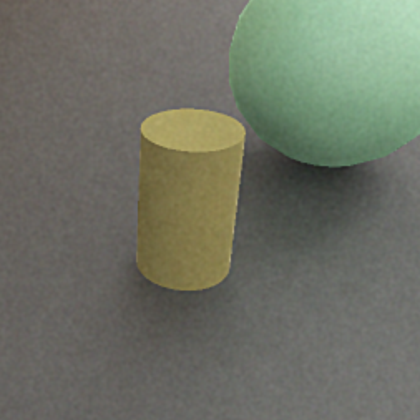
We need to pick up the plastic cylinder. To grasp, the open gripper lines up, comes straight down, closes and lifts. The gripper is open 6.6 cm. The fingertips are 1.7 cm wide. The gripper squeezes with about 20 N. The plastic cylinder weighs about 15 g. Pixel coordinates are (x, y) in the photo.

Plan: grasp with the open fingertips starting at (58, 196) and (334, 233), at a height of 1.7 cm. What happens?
It's held firmly, and lifts cleanly.
